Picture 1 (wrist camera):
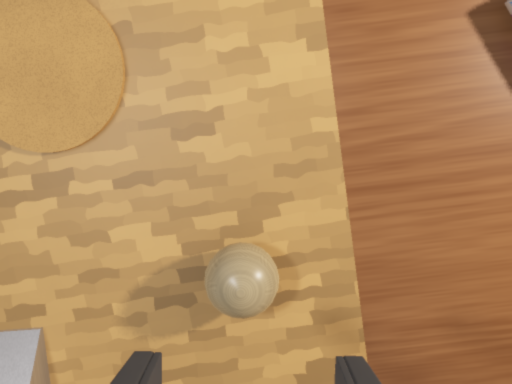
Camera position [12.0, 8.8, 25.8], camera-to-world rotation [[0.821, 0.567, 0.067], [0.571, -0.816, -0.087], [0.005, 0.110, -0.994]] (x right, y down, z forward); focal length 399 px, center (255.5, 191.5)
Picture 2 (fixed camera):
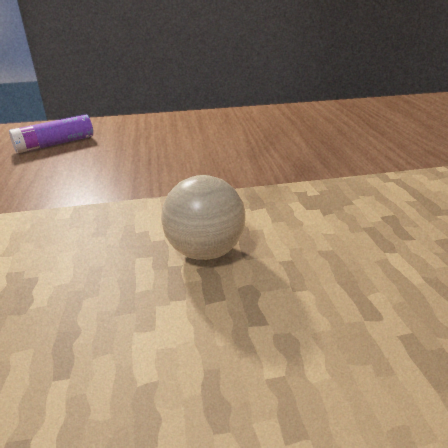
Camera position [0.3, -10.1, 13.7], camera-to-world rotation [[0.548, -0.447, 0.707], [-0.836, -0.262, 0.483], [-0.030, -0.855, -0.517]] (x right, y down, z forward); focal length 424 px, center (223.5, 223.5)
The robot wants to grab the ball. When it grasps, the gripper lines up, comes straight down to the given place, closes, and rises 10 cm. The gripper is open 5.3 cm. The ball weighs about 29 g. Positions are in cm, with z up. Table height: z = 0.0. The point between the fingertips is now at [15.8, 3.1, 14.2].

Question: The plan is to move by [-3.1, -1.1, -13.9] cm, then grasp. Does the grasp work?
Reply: No

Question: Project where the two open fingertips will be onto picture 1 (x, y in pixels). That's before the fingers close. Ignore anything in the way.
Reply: [161, 240] and [242, 242]

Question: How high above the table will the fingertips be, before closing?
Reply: 0.4 cm
